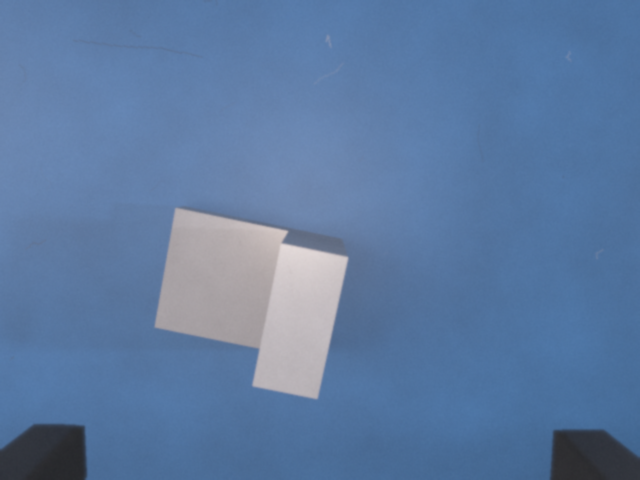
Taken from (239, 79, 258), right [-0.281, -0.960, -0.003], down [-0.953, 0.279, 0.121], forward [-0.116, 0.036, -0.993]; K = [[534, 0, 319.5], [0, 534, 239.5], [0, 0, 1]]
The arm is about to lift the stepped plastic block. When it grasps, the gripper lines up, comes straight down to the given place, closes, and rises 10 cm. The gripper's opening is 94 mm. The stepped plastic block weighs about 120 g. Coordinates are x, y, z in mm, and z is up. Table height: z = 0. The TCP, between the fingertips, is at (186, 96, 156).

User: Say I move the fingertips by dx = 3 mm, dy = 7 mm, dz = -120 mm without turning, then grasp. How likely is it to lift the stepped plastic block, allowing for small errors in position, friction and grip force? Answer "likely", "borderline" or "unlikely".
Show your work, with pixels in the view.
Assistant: Open fingertips: (191, 304) and (411, 306)
Their height above the table: 36 mm
Way in: clear.
The fingers overlap it by 23 mm from their tips.
Width at the pads: 28 mm
Once gripped, the pads press on it about 10° from head-on.
Weight: about 120 g
Center of mass: (273, 294), 13 mm horizontally from the middle of where it's gripped
The pads can hold that.
Answer: likely
